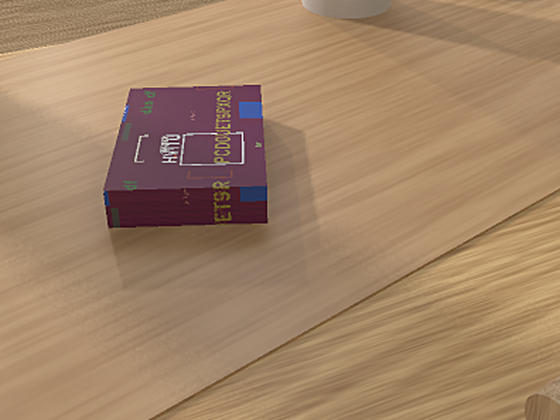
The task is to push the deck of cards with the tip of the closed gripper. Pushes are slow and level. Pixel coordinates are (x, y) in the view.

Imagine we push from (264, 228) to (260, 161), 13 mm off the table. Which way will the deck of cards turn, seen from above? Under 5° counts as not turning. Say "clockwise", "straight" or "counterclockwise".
counterclockwise
